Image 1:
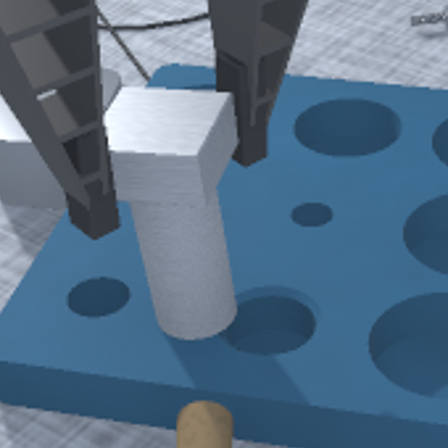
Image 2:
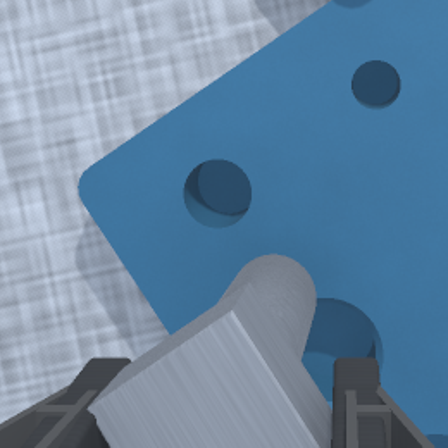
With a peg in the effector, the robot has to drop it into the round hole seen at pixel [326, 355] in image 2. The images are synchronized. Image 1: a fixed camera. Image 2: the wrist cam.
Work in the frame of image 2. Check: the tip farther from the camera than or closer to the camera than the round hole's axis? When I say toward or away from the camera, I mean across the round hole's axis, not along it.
closer
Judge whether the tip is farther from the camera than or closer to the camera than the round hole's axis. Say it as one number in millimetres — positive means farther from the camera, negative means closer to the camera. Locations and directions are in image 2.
-12.2
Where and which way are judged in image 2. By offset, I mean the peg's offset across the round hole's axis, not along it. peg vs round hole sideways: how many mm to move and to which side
17.0 mm, right
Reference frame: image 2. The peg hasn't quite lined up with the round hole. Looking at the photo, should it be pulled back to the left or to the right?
It should be pulled back to the right.
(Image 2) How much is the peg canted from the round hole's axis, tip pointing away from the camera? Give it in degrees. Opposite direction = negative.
1.4
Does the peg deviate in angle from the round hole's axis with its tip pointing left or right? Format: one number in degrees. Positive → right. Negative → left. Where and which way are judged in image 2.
2.5
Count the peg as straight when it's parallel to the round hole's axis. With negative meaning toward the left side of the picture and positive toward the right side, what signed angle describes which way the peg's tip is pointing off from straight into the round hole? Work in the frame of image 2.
+2.5°
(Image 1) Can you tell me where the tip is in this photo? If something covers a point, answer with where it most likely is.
[196, 313]
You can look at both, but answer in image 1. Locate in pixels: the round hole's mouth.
[269, 319]
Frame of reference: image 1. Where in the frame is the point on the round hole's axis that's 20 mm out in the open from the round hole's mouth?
[264, 262]
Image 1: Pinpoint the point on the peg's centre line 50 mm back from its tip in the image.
[165, 159]
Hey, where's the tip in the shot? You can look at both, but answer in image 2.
[273, 298]
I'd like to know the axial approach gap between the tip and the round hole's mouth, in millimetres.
1.2 mm
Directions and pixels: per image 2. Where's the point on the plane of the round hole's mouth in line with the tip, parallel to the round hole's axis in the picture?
[274, 296]
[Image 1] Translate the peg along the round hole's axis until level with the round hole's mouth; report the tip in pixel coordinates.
[197, 316]
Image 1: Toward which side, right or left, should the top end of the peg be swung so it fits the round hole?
right
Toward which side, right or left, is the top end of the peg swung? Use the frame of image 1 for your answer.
left
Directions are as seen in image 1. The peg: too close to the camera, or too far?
Too far
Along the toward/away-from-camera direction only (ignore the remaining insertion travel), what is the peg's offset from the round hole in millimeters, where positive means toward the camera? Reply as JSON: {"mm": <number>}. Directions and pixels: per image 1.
{"mm": -4.6}
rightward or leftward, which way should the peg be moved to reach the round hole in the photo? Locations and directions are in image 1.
rightward
